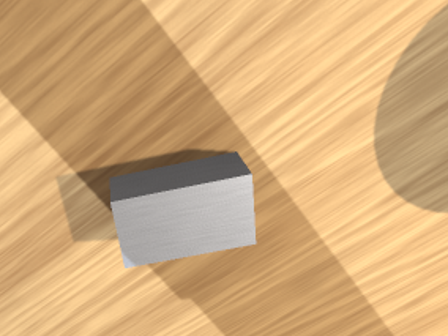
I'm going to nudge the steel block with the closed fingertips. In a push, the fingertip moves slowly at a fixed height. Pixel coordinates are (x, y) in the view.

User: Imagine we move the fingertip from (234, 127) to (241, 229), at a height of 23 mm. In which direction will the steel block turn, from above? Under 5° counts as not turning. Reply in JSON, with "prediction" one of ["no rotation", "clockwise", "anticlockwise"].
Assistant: {"prediction": "clockwise"}
